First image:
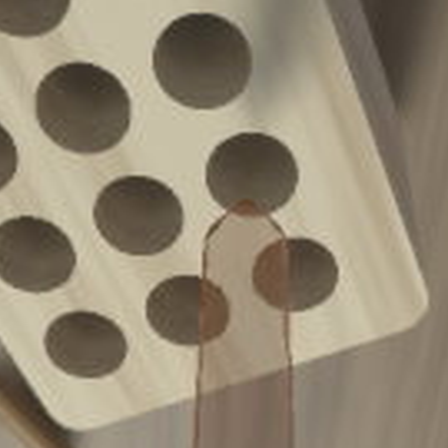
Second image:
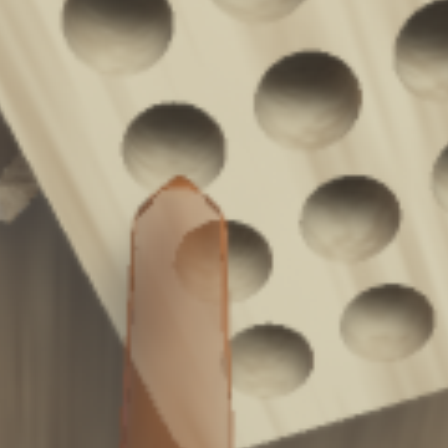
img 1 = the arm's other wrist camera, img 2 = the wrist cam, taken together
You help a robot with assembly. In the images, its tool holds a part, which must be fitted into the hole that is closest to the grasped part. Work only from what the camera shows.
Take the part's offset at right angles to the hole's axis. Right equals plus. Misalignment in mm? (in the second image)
1 mm
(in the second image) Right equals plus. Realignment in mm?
-1 mm
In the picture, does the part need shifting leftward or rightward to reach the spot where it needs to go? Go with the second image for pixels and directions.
It needs shifting leftward.
